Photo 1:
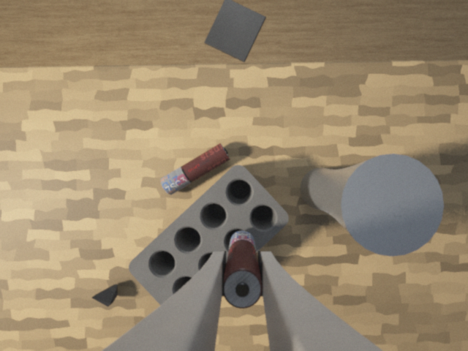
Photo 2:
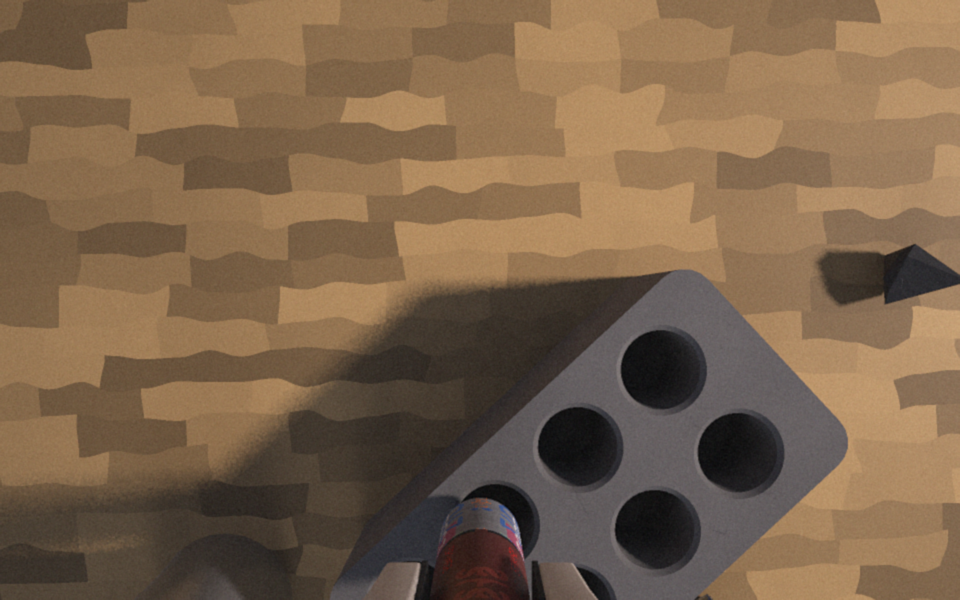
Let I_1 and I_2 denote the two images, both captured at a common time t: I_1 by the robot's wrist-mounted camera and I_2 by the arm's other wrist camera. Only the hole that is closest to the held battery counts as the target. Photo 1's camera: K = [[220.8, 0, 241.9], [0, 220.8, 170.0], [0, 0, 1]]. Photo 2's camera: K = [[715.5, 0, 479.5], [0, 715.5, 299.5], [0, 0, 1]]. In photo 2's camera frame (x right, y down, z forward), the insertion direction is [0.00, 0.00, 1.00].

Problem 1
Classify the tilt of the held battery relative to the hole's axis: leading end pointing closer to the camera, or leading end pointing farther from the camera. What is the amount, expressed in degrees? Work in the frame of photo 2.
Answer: 0°

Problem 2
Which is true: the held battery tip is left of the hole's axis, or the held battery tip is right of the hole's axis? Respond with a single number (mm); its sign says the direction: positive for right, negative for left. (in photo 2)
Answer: -3.6

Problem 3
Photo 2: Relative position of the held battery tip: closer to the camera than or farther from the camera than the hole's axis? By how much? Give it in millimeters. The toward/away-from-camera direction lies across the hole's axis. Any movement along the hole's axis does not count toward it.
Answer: 1.0 mm farther

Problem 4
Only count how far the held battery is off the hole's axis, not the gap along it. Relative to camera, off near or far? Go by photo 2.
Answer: Far
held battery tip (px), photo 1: (242, 242)
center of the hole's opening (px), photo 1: (237, 241)
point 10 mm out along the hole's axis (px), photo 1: (237, 246)
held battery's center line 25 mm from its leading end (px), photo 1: (242, 255)
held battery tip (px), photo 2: (479, 537)
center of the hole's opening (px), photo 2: (494, 525)
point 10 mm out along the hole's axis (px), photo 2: (495, 539)
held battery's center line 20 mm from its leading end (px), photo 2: (479, 569)
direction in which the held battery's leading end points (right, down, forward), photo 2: [0.00, 0.00, 1.00]
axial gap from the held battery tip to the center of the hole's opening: 5.1 mm
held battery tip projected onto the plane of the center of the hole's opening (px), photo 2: (479, 529)
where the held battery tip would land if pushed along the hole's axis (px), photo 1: (242, 240)
